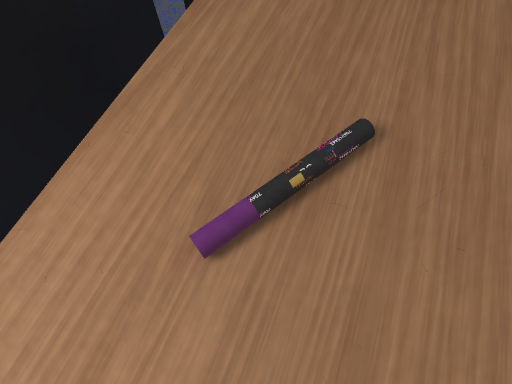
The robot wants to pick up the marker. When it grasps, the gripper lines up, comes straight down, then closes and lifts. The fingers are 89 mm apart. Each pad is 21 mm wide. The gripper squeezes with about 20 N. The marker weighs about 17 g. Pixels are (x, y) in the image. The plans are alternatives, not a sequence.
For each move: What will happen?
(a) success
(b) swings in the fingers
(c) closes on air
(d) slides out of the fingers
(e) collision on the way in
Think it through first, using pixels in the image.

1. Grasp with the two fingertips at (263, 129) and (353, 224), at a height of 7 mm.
Way in: clear.
The fingers overlap it by 10 mm from their tips.
Width at the pads: 15 mm
Once gripped, the pads press on it head-on.
Weight: about 17 g
Center of mass: (289, 182), 14 mm horizontally from the middle of where it's gripped
The pads can hold that.
Answer: a

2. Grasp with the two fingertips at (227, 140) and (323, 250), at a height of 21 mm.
Way in: clear.
Between the pads: nothing. They close 5 mm short of it.
Answer: c

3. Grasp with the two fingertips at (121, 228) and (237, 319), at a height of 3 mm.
Way in: clear.
Between the pads: nothing. They close 4 mm to the side of it.
Answer: c
